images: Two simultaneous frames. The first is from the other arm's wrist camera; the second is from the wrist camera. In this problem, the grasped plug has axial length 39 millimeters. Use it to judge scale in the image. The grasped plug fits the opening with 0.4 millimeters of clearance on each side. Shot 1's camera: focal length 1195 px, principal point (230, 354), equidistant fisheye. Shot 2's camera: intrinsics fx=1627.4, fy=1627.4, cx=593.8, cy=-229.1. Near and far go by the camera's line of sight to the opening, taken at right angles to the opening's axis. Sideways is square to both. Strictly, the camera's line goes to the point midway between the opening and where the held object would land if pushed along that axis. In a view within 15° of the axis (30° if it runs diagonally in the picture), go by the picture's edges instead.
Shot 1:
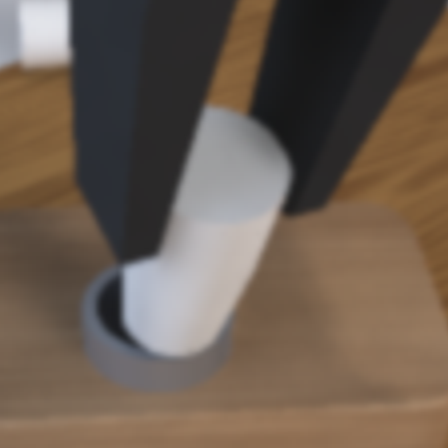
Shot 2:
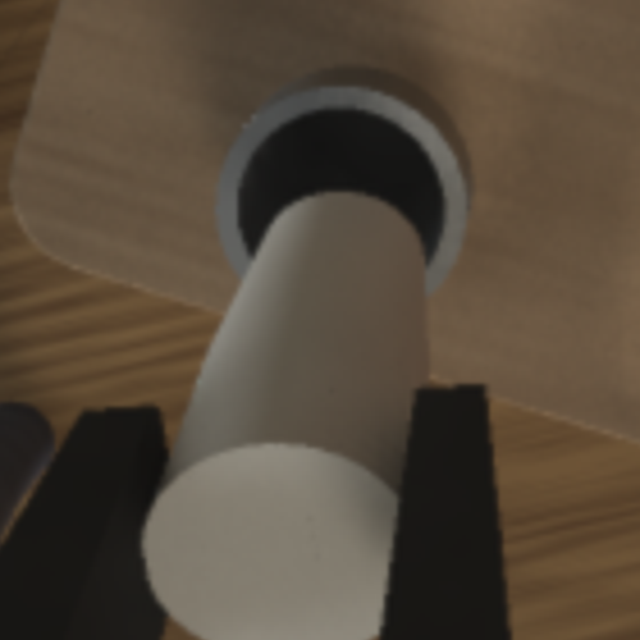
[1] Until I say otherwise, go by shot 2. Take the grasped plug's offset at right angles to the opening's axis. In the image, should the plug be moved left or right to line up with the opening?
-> Left
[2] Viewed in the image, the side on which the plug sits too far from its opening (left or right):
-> Right
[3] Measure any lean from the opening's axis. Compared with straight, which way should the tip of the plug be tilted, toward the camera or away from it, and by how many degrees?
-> Away from the camera, 13°
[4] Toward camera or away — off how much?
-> 4.2 mm away from the camera.
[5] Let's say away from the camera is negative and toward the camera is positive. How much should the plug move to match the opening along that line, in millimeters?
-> +4.2 mm
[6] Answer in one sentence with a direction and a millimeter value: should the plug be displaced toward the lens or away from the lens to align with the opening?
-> It should be displaced 4.2 mm toward the lens.
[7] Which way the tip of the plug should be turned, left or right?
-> It should be turned to the right.
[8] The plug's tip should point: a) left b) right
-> b
